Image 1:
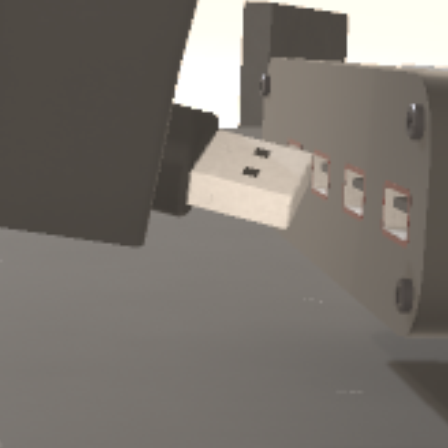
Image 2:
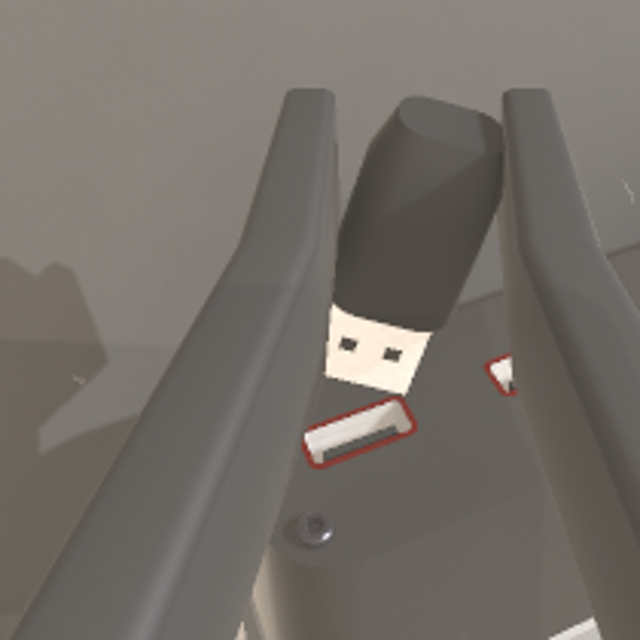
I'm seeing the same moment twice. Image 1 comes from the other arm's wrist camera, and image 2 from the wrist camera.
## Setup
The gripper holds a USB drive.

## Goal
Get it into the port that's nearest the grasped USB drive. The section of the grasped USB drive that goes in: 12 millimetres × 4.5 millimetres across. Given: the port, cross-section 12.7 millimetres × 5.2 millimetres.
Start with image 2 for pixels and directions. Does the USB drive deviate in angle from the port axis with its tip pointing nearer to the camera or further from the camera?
further
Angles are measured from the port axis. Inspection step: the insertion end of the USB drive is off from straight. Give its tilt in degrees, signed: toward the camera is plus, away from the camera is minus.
-5°
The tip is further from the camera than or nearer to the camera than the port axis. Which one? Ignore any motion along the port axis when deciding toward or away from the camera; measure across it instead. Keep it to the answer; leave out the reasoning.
nearer
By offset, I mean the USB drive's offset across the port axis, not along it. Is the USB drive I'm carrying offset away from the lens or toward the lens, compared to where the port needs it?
It's offset toward the lens.
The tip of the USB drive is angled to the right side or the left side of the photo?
It is angled to the left side.
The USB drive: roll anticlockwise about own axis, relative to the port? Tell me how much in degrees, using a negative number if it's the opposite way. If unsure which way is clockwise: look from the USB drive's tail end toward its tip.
-24
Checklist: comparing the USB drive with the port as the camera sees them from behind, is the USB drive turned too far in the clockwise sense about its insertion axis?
Yes
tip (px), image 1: x=300, y=191
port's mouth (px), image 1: x=395, y=213
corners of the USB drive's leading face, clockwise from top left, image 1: x=314, y=153, x=308, y=185, x=286, y=230, x=292, y=197
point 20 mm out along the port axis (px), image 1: x=228, y=205
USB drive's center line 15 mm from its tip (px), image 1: x=177, y=159
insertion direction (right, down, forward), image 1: [0.95, 0.02, 0.30]
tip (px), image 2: x=357, y=369
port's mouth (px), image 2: x=358, y=431
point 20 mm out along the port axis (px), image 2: x=347, y=302
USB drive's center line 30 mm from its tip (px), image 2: x=434, y=172
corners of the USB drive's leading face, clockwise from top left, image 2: x=310, y=343, x=406, y=366, x=405, y=396, x=307, y=372
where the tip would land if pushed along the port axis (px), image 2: x=363, y=443
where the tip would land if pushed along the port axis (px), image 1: x=396, y=195
